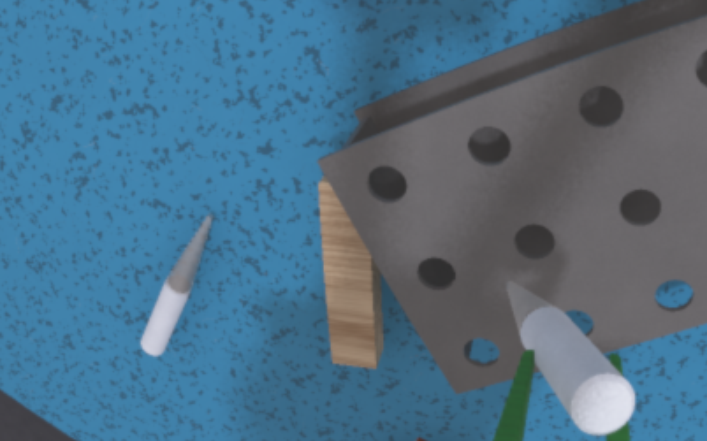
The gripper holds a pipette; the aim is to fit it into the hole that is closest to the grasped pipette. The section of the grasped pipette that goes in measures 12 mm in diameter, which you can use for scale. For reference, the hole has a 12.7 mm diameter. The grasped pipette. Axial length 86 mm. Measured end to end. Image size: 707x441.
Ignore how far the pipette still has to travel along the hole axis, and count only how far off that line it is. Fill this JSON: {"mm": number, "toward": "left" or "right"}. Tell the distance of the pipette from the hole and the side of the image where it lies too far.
{"mm": 5.3, "toward": "left"}

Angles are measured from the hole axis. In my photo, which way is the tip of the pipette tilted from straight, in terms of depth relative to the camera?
Away from the camera

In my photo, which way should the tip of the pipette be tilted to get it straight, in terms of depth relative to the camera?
Toward the camera

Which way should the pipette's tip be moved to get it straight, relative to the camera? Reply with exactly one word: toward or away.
toward

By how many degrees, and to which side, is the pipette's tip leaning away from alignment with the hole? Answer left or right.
14 degrees, left
